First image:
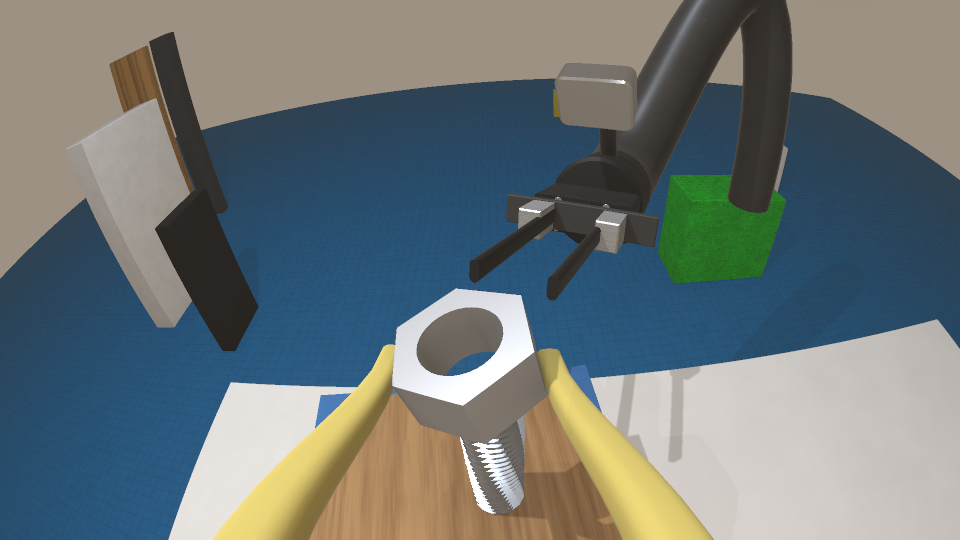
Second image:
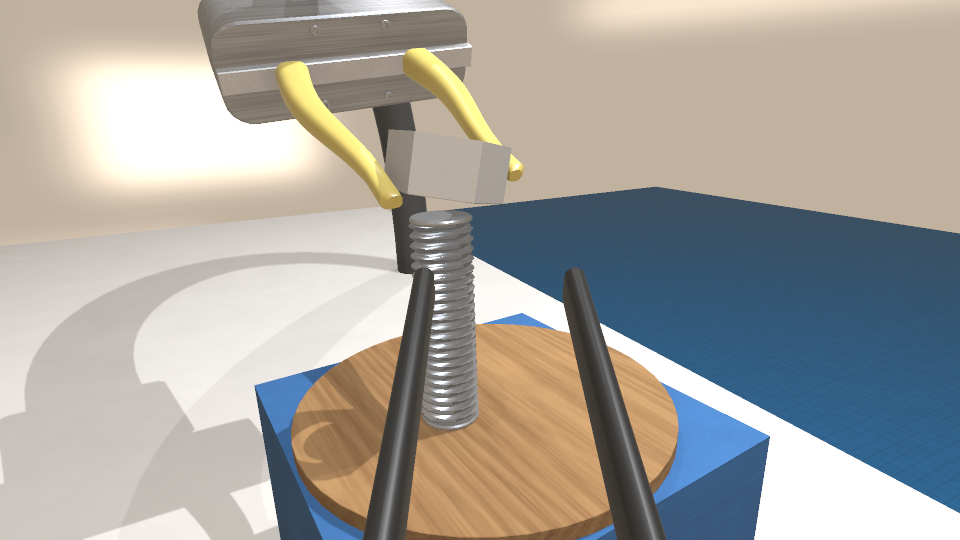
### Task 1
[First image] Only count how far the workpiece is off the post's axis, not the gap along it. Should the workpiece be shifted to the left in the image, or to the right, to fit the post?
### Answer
It should be shifted to the right.
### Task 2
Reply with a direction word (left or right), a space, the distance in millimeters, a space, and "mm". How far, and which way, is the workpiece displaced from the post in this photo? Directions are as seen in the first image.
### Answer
left 2 mm
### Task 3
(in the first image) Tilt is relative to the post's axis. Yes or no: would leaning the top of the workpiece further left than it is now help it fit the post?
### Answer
no
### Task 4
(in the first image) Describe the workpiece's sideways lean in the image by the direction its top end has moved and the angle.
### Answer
Left, 11°
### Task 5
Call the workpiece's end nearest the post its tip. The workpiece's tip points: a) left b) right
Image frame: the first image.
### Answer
b
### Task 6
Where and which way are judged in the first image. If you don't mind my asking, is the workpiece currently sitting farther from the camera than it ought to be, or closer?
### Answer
closer
